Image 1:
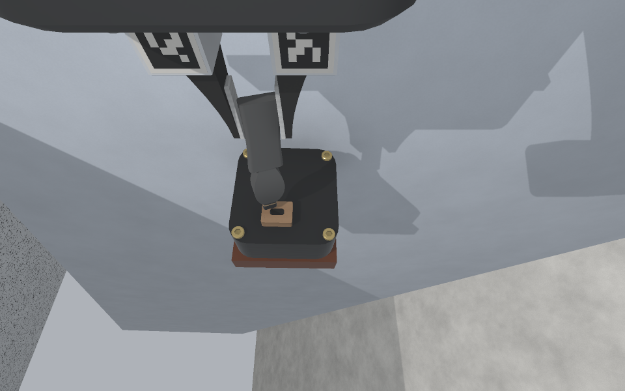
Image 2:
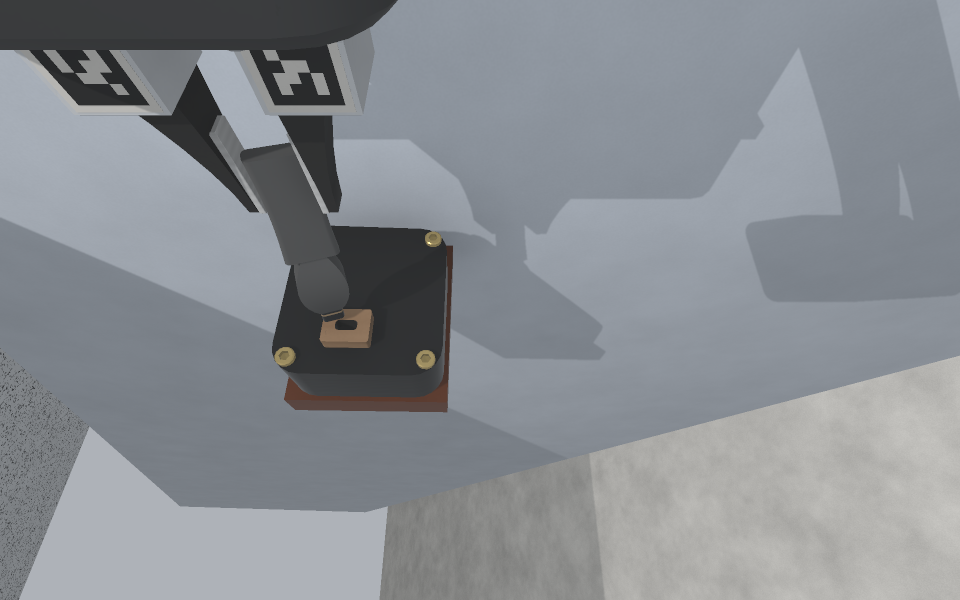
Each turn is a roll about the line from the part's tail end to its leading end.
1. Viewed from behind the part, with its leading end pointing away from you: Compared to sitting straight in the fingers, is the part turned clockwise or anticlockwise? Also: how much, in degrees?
21° anticlockwise

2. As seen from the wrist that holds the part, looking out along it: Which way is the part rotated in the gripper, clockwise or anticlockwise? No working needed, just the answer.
Anticlockwise

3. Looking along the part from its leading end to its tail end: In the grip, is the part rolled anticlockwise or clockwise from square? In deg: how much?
21° clockwise

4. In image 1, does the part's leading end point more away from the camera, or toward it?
Away

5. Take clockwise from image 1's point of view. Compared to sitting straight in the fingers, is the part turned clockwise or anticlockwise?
Anticlockwise
